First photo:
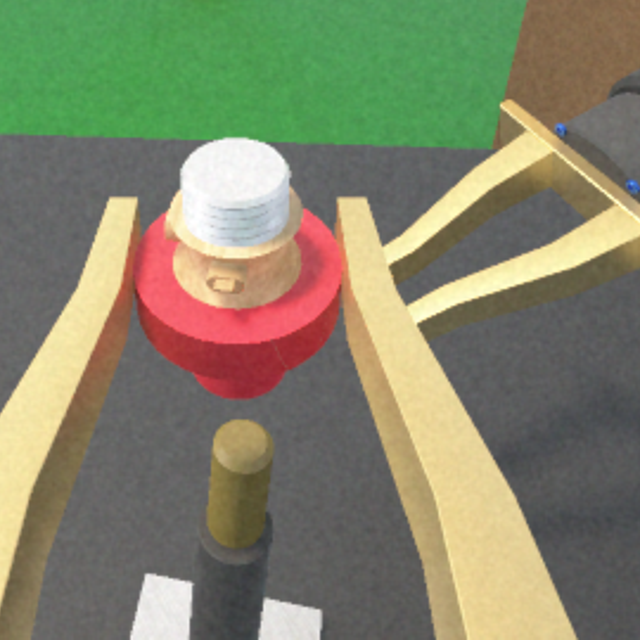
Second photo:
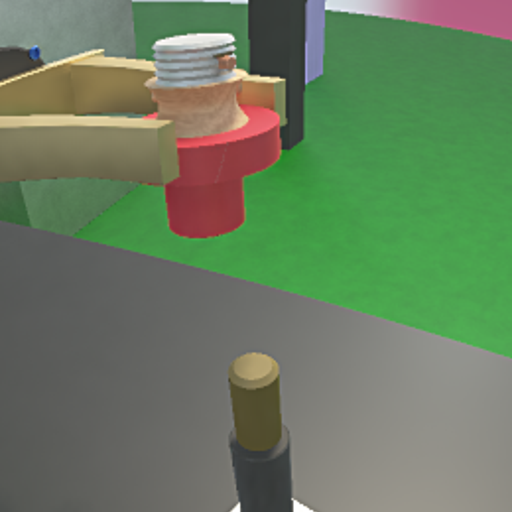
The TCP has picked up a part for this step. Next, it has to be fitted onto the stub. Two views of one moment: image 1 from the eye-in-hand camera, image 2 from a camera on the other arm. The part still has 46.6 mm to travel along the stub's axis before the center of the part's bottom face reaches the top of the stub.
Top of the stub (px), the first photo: (243, 440)
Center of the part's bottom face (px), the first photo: (239, 357)
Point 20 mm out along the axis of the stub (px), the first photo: (249, 386)
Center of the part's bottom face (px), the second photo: (207, 222)
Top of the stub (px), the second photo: (252, 366)
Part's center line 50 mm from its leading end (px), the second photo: (194, 51)
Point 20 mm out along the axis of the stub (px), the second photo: (248, 317)
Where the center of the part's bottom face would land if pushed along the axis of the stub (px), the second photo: (220, 343)
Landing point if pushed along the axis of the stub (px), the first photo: (226, 494)
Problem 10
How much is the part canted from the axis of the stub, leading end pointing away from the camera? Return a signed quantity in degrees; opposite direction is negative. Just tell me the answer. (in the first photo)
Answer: 4
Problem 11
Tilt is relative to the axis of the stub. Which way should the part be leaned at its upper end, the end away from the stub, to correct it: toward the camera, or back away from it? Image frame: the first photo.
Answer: Back away from it
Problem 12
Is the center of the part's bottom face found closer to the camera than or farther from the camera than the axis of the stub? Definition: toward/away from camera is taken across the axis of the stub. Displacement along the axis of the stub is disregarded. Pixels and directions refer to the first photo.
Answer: Closer
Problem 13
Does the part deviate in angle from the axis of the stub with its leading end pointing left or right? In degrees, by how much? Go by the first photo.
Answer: Right, 4°
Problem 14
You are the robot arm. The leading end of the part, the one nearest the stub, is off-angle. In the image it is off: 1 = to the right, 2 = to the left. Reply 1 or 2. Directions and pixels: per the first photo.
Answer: 1
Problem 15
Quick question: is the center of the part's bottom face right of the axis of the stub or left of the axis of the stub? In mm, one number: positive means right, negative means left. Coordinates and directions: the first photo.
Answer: -3.1
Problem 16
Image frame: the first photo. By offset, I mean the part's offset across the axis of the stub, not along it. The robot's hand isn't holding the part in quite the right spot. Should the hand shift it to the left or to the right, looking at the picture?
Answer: It should shift it to the right.
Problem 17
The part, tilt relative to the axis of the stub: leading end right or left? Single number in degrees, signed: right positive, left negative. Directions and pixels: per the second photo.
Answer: 0
